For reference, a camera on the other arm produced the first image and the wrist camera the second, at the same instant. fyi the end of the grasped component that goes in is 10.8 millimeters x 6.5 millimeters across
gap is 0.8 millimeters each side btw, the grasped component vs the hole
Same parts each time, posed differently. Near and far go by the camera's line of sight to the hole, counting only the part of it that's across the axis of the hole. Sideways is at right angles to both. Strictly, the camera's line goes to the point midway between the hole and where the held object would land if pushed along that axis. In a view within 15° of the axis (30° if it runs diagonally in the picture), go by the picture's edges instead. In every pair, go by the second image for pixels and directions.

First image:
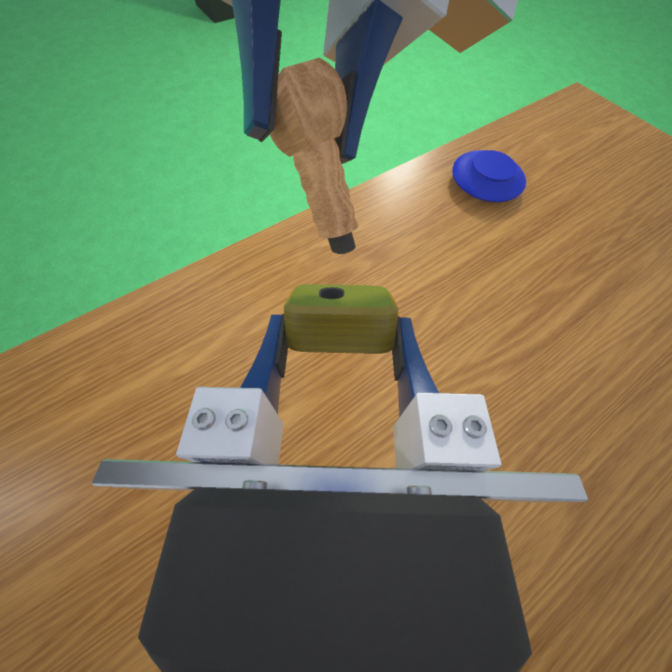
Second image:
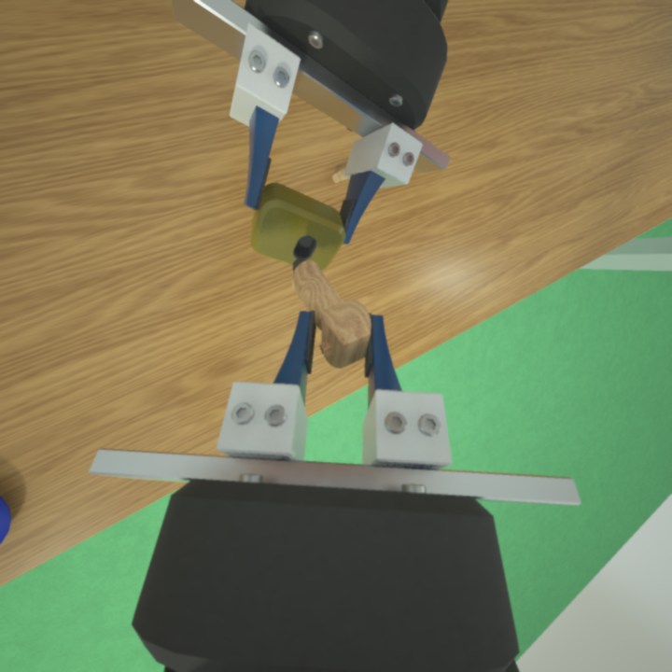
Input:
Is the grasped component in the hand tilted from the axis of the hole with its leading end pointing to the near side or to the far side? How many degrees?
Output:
near side, 3°

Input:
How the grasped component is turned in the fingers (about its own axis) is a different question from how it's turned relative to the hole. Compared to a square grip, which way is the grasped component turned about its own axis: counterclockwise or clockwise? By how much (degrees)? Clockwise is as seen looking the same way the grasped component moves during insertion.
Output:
clockwise, 1°

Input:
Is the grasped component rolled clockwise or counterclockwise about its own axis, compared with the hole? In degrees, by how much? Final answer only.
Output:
counterclockwise, 28°
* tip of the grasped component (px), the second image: [299, 267]
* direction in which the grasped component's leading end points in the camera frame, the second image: [-0.47, -0.74, 0.48]

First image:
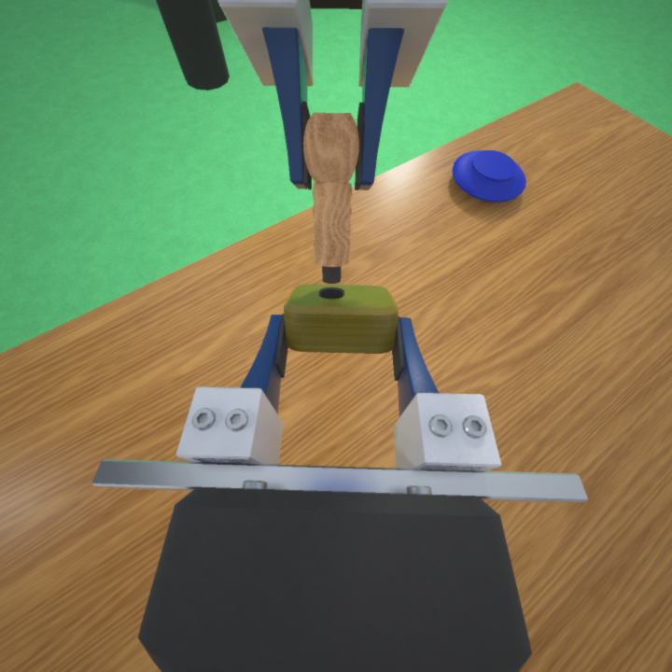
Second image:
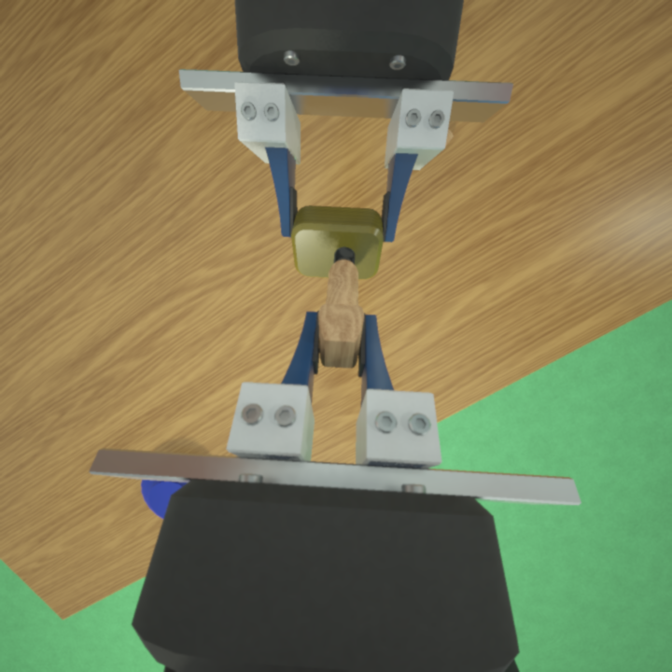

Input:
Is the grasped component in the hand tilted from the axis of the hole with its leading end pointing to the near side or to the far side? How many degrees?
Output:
0°

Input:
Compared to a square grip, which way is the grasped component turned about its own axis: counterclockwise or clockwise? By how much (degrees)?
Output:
0°

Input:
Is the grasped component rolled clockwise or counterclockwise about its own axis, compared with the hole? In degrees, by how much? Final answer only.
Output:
0°
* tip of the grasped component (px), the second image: [343, 267]
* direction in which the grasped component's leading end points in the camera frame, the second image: [0.05, -0.79, 0.61]

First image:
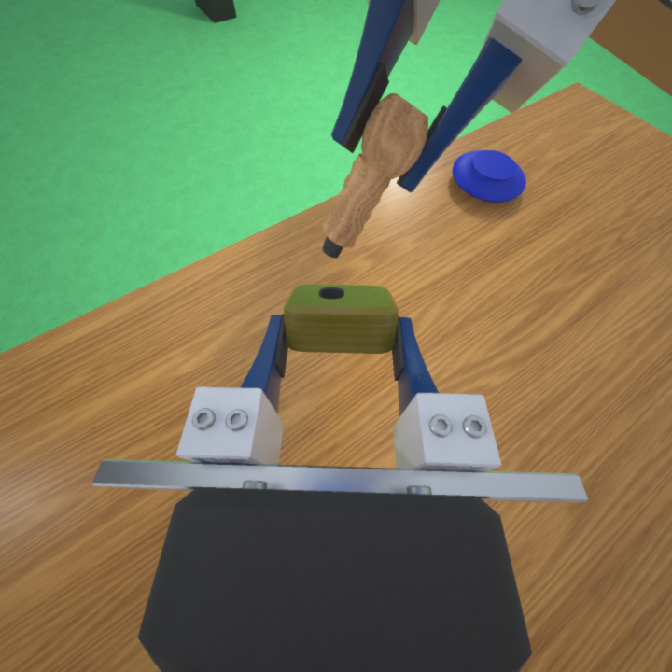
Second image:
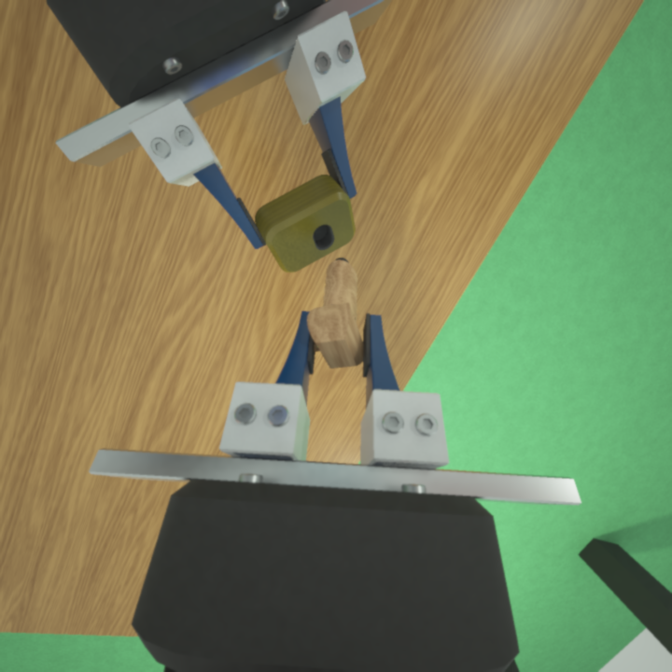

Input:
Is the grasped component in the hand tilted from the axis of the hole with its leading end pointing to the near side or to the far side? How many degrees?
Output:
far side, 20°

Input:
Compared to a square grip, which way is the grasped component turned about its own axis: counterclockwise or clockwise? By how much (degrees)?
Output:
counterclockwise, 17°

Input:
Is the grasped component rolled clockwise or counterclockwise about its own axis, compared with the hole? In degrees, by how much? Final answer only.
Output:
counterclockwise, 2°
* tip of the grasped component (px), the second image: [342, 267]
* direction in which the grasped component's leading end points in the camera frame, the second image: [0.05, -0.79, 0.61]
